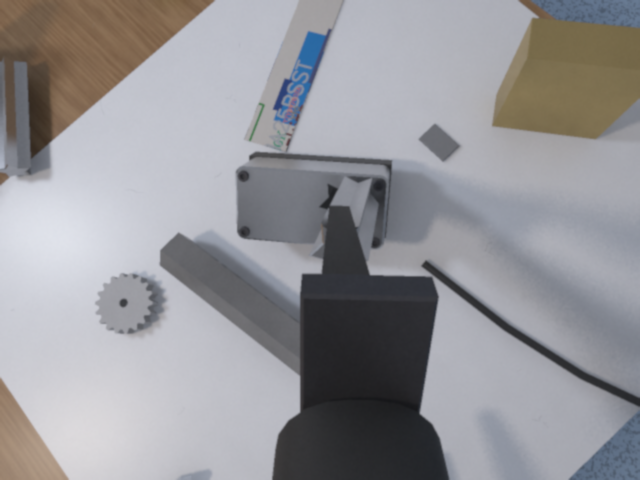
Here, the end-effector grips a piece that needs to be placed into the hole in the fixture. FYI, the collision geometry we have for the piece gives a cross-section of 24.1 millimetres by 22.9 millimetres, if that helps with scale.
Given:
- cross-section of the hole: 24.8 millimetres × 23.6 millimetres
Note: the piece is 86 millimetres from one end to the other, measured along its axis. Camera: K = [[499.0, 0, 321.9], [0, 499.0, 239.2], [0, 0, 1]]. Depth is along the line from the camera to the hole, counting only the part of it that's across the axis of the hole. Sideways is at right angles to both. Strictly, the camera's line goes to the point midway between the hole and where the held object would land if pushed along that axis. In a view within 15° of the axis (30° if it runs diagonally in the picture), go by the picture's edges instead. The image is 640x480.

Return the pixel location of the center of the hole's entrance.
[340, 201]
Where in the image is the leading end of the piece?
[357, 195]
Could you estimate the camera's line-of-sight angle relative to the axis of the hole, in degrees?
17
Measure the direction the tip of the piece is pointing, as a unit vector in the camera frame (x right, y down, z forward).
[0.15, -0.33, 0.93]
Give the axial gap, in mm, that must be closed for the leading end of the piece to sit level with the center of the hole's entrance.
7 mm
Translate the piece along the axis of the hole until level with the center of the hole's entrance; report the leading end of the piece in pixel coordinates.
[358, 191]
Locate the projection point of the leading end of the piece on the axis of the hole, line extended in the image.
[338, 205]
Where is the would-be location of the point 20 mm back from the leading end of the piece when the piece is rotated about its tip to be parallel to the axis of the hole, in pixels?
[354, 204]
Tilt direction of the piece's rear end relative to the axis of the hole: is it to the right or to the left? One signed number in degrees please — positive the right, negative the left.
0
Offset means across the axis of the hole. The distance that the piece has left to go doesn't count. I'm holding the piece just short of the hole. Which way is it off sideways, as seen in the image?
Right.
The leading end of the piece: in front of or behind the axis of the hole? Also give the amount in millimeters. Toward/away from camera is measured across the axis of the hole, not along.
10 mm in front
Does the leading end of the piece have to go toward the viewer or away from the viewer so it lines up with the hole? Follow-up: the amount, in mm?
10 mm away
